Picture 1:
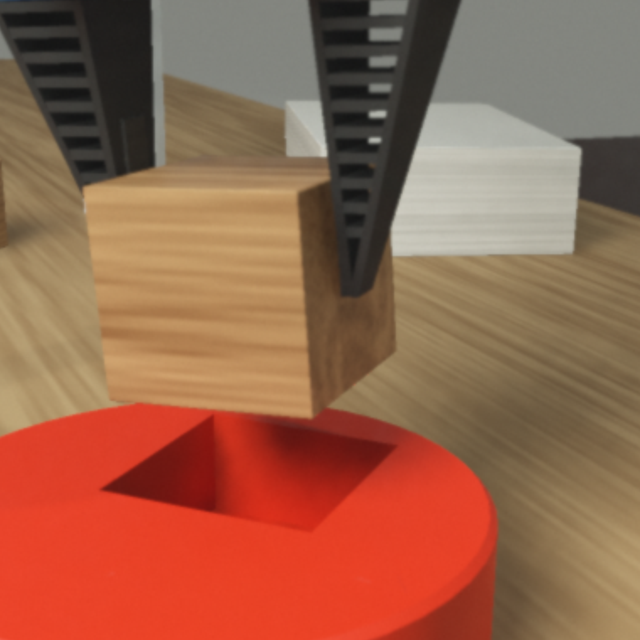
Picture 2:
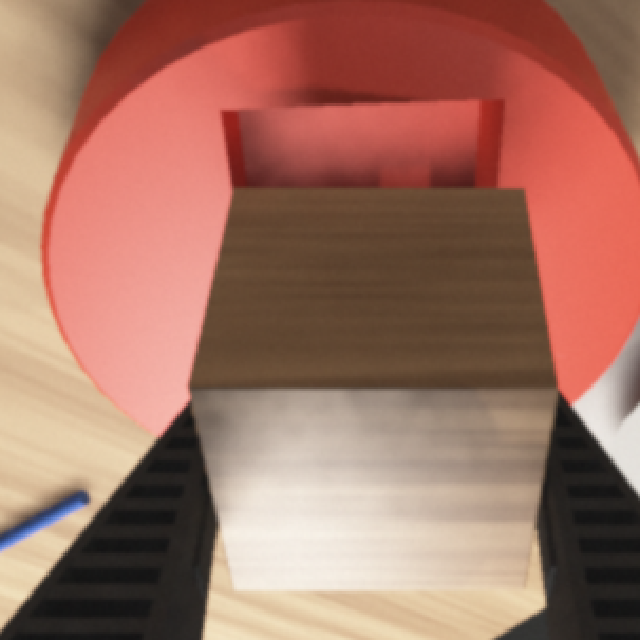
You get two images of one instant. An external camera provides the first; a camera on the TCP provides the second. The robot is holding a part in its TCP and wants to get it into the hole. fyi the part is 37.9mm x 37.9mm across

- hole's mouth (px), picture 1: [256, 466]
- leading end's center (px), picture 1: [260, 375]
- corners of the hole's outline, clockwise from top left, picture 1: [98, 490], [213, 413], [399, 445], [311, 532]
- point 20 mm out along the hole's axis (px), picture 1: [255, 364]
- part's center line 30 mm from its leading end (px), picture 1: [246, 209]
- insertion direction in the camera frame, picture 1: [-0.04, 0.95, 0.32]
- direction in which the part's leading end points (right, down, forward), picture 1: [0.03, 0.95, 0.31]
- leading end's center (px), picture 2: [381, 297]
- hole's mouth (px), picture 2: [367, 222]
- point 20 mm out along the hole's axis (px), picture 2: [374, 304]
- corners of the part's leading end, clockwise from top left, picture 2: [233, 186], [524, 186], [502, 389], [263, 389]
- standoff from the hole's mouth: 18.2 mm
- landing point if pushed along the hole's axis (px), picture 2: [374, 224]
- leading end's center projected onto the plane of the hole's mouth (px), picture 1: [261, 468]

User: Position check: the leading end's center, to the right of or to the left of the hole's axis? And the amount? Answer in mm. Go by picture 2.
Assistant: right, 1.1 mm

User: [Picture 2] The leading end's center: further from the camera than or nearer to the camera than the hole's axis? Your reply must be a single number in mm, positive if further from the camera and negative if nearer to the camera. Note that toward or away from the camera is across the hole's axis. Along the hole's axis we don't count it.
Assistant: 0.5

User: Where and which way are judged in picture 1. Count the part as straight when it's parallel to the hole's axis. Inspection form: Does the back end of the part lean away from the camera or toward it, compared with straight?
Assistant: The back end leans 1.7° away from the camera.

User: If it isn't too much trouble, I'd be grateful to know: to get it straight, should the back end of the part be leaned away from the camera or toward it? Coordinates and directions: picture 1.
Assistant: Toward
